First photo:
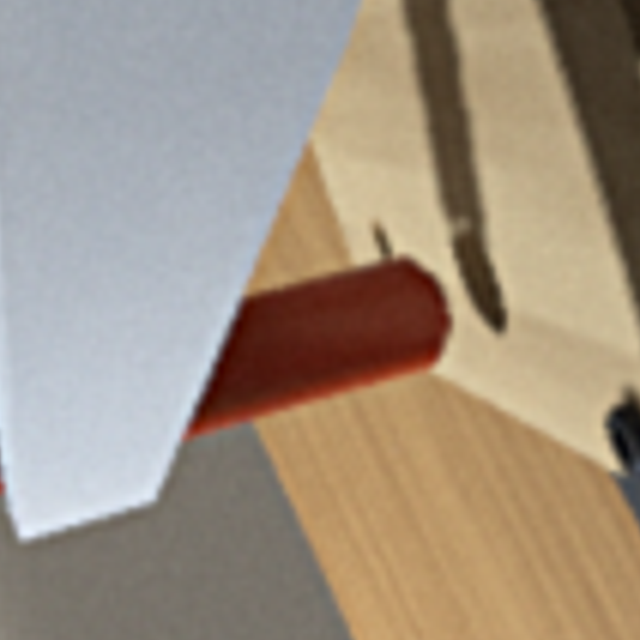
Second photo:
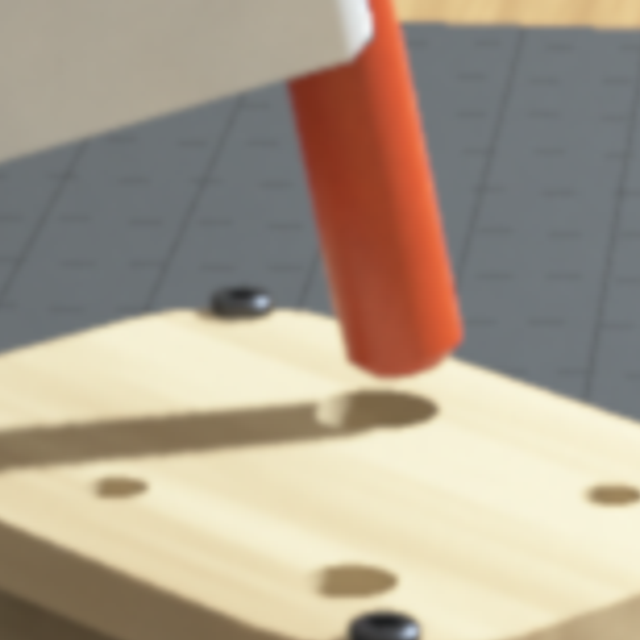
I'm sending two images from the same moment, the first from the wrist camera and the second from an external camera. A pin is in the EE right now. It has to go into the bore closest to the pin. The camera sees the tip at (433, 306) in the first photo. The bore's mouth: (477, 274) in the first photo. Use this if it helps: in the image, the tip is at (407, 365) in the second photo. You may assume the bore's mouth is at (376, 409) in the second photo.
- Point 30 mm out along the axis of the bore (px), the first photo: (174, 394)
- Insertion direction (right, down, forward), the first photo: [0.93, -0.37, 0.00]
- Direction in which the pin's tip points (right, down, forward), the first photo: [0.95, -0.28, 0.17]
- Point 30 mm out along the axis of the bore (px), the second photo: (375, 91)
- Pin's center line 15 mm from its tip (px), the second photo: (374, 210)
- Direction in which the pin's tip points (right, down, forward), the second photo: [0.18, 0.92, 0.35]
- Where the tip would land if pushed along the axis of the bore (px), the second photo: (407, 411)
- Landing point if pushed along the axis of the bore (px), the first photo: (475, 290)
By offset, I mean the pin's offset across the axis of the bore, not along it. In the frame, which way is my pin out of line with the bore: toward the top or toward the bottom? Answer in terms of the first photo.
bottom
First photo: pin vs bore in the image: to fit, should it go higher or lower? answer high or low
high
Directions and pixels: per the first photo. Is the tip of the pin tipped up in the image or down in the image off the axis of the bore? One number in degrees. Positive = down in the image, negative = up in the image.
5.7
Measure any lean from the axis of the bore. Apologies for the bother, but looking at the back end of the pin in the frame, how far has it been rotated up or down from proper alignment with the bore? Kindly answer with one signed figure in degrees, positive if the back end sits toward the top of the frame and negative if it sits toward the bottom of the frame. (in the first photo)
+5.7°
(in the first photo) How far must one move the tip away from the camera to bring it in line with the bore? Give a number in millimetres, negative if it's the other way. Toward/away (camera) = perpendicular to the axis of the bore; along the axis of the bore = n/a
-2.6
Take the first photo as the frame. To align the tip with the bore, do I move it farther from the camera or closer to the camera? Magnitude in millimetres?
2.6 mm closer
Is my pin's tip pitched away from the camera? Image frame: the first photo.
Yes.
